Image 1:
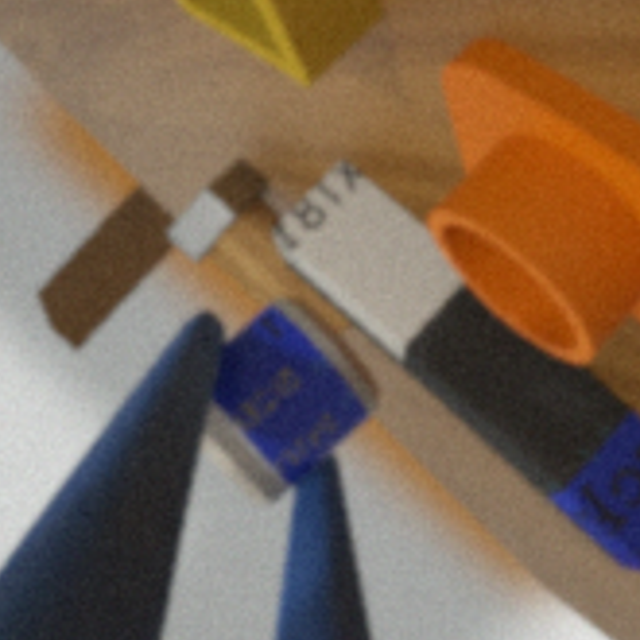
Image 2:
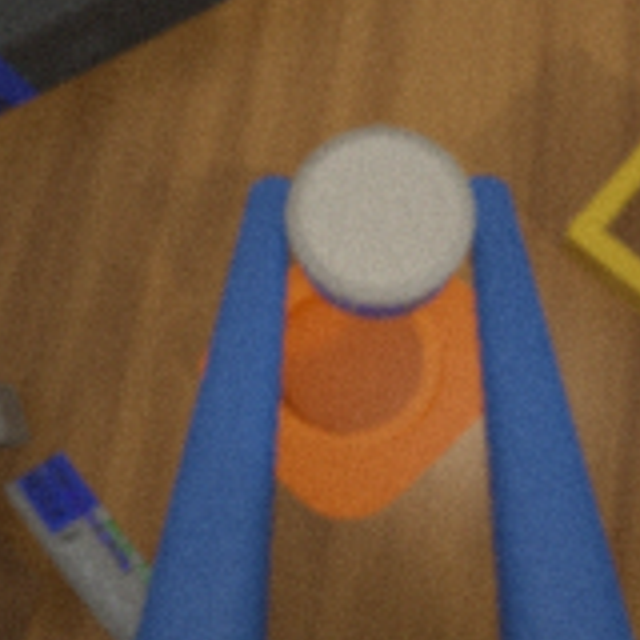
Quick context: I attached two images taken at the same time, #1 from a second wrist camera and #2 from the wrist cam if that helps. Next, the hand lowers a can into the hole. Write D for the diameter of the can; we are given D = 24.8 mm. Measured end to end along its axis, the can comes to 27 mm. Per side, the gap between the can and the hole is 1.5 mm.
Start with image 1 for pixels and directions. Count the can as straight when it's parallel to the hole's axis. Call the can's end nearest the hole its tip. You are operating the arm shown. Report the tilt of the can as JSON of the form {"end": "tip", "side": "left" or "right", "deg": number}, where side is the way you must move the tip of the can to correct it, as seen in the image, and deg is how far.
{"end": "tip", "side": "left", "deg": 5}
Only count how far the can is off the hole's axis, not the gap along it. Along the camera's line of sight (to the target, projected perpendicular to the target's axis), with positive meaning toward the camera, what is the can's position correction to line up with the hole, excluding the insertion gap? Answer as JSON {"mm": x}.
{"mm": 12.7}
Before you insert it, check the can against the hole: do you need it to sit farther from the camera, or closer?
Closer
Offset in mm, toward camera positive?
-12.7 mm
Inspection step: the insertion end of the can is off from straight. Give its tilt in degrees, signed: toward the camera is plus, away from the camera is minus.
-3°
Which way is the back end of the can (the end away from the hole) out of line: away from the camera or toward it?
Toward it
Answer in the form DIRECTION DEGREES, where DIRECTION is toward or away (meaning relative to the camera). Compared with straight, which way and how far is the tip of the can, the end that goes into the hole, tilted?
away 3
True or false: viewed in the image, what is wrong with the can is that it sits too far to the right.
False
